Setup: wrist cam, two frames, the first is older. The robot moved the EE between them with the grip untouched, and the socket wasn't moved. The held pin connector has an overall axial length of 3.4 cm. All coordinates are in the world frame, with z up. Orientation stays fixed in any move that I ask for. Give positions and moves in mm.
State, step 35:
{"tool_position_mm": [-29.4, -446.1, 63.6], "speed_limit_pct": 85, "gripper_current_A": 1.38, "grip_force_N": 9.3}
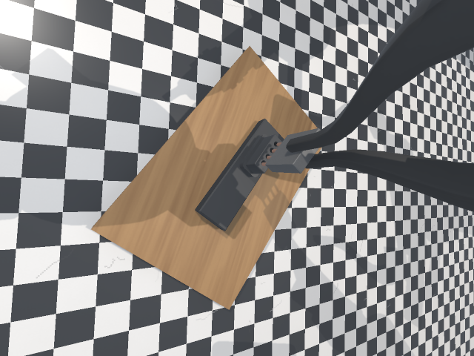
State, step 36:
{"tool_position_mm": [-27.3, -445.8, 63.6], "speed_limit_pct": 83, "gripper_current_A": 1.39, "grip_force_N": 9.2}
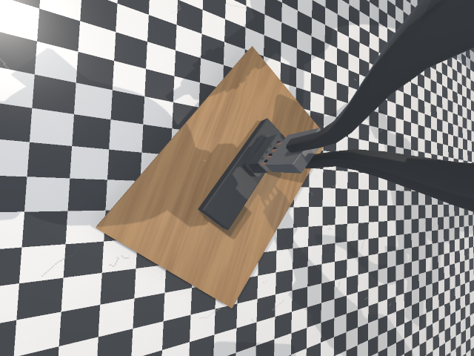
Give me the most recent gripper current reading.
1.39 A
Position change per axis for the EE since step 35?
[2.1, 0.3, 0.0]
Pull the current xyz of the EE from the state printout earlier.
[-27.3, -445.8, 63.6]
